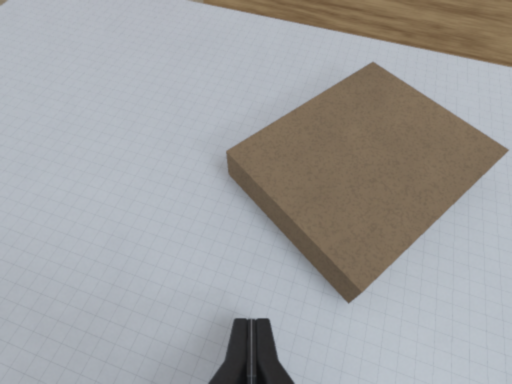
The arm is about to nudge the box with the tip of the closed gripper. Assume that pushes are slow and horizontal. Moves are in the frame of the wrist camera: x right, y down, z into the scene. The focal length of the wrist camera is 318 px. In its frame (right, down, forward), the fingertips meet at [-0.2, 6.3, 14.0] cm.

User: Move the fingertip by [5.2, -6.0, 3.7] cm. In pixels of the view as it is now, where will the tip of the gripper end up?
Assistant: [345, 197]

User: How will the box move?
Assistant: It slides along with almost no turn.
